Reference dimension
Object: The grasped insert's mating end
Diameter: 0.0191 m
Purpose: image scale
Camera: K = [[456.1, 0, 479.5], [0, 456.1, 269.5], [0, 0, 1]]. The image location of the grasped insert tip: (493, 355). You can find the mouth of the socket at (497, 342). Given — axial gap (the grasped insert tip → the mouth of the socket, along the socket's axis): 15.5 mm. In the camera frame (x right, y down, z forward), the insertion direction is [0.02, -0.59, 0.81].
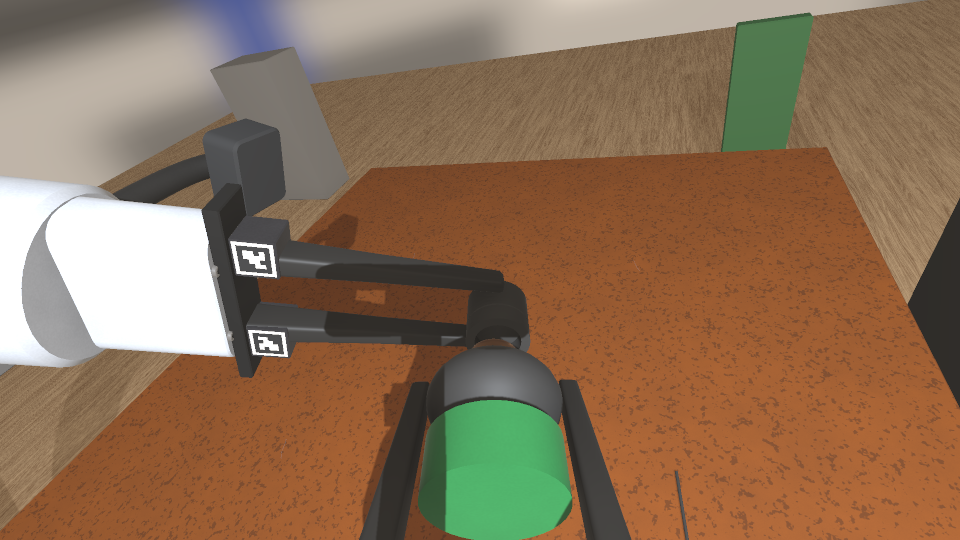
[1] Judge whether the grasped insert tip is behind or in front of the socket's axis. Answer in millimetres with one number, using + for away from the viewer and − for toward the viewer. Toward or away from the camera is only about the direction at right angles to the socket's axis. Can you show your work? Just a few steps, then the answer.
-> Leading end at (493, 355), socket at (497, 342)
Gap along the axis ≈ 15.5 mm
Pushed straight in, it lands at (493, 327)
Its miss has a component of 15.0 px toward the viewer
Scale that way ≈ 1.77 px/mm
Offset = 15.0 / 1.77 = 8.5 mm
Answer: -8.5
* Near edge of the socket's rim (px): (497, 325)
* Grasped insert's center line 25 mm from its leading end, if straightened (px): (494, 411)
